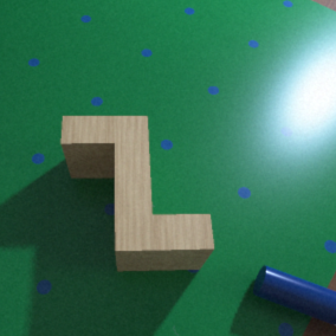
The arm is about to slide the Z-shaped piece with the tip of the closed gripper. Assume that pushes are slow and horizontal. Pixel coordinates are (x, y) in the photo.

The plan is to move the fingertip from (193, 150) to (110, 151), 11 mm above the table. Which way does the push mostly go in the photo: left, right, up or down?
left

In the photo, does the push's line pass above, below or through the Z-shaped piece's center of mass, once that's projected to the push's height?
Above it

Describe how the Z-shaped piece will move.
It slides, and turns counterclockwise by about 30° (seen from above).
